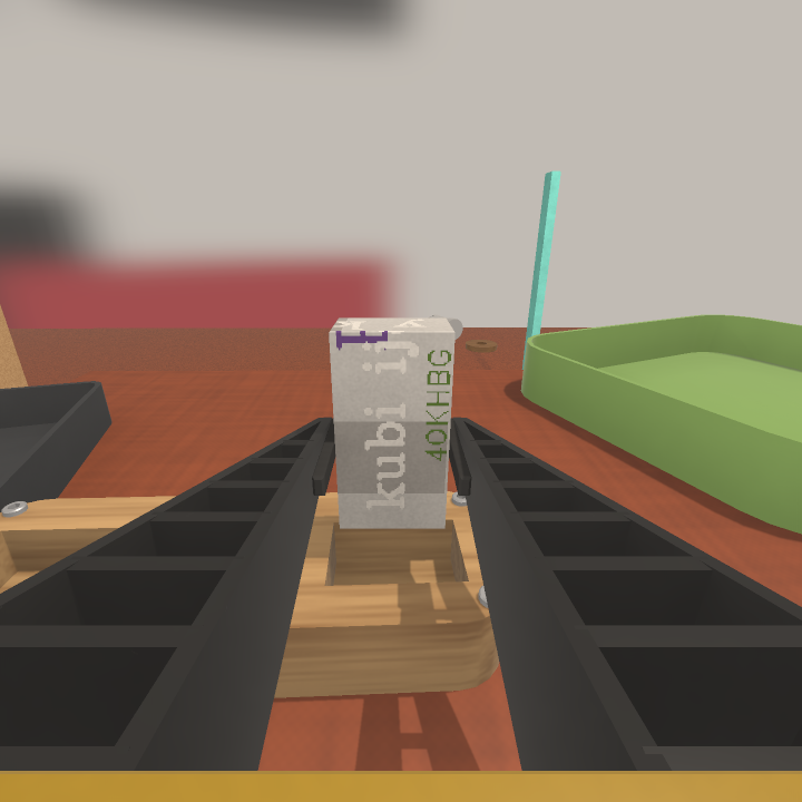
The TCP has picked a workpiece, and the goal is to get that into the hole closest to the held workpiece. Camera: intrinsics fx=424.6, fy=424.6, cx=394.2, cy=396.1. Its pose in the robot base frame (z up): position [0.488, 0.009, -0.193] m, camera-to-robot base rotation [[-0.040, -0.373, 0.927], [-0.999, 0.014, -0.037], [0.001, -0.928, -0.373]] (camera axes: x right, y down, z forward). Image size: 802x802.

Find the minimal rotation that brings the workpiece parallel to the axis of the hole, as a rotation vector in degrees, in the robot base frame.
[0, -1, 0]
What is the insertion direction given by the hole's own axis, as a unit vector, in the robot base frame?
[0.00, 0.00, -1.00]
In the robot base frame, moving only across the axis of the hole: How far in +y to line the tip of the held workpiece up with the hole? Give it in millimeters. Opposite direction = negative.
0
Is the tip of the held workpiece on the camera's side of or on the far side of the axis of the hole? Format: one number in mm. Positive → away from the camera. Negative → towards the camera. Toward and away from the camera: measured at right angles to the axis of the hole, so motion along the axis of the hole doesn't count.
6
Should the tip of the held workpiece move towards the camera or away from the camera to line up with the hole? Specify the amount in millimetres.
6 mm towards
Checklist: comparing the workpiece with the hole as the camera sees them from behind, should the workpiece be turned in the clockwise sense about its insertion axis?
No
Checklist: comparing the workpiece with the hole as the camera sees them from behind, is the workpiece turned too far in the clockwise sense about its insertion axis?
Yes
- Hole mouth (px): (395, 549)
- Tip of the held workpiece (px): (392, 511)
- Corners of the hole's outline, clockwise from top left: (333, 522), (452, 519), (469, 581), (324, 585)
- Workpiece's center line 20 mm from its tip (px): (392, 439)
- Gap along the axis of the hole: 7 mm
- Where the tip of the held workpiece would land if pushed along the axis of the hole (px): (392, 532)
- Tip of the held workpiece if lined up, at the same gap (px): (395, 526)
